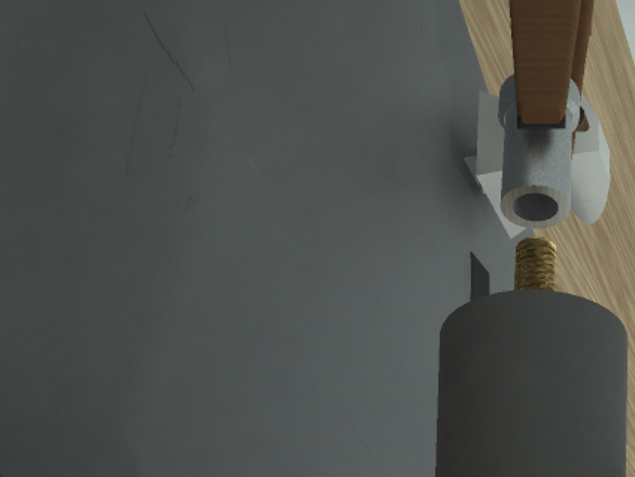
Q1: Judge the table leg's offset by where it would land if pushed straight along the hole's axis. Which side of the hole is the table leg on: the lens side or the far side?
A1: the far side
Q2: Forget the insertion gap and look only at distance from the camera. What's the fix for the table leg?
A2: Move it toward the camera.
